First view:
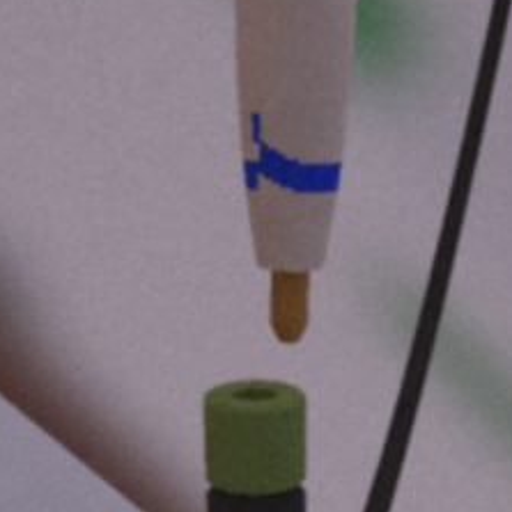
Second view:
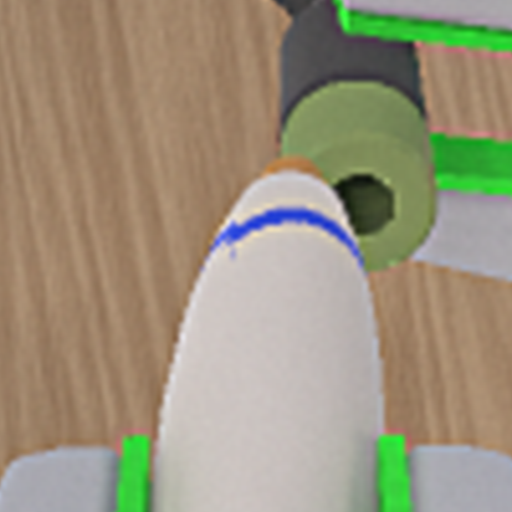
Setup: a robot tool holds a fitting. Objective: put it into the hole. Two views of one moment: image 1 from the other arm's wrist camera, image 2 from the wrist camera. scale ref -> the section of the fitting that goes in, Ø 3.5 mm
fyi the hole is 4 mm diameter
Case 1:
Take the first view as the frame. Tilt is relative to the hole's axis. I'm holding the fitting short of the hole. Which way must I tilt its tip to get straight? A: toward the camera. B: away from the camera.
B
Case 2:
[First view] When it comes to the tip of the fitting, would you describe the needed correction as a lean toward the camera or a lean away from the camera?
Away
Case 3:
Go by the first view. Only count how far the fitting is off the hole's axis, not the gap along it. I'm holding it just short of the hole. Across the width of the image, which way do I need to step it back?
To the left.
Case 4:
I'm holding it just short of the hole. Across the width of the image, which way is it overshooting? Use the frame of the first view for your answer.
To the right.
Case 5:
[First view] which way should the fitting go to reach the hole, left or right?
left
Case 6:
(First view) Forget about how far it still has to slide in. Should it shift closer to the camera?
Yes
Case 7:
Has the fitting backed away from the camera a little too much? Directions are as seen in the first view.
Yes
